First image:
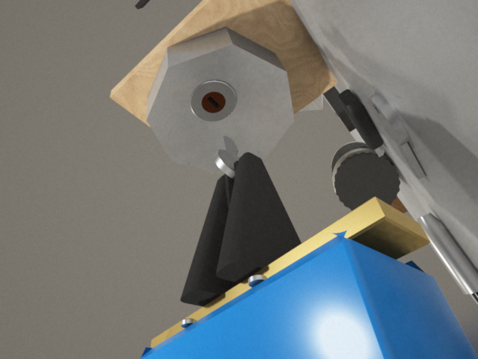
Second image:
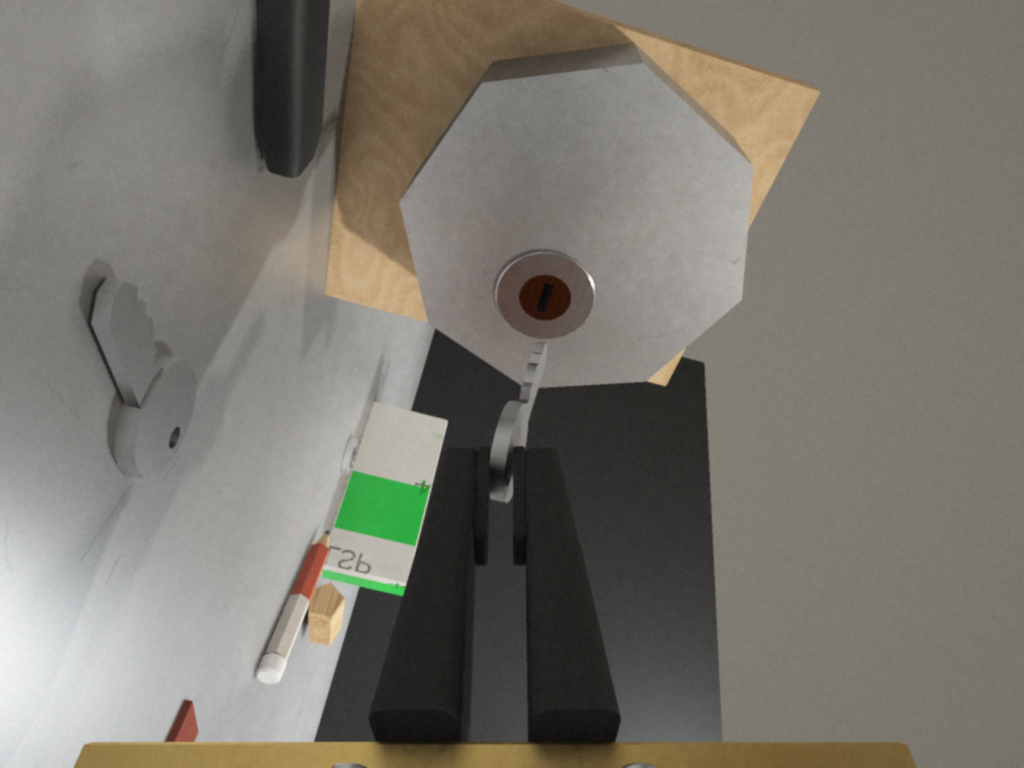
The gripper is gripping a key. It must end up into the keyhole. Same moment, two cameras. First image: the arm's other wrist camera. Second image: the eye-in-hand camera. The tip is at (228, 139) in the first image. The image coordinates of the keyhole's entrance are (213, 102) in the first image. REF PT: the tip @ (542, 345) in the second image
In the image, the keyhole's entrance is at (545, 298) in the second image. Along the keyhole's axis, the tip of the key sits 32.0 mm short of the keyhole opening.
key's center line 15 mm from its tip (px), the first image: (231, 150)
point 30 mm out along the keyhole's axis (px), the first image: (220, 132)
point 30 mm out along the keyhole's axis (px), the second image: (540, 358)
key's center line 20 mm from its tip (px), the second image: (522, 409)
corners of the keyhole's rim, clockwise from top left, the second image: (544, 282), (554, 285), (545, 313), (535, 310)
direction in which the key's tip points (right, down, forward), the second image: [0.25, -0.73, 0.64]
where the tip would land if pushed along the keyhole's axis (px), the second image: (547, 282)
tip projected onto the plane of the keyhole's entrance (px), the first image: (219, 106)
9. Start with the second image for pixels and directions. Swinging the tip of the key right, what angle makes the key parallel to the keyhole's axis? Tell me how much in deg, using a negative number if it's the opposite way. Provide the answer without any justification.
-10
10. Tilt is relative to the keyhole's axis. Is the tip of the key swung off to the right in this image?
Yes.
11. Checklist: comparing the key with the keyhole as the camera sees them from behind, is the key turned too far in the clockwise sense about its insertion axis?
No
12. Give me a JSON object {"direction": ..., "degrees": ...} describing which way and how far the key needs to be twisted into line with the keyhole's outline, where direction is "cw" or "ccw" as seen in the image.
{"direction": "cw", "degrees": 15}
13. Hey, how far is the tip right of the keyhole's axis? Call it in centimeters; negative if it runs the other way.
0.03
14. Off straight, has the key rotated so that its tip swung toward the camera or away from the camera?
Toward the camera
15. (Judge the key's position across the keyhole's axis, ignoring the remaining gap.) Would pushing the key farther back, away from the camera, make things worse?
No
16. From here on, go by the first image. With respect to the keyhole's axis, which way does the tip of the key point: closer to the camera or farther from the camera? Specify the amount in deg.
16 degrees farther
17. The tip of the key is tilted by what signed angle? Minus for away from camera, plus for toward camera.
-16°
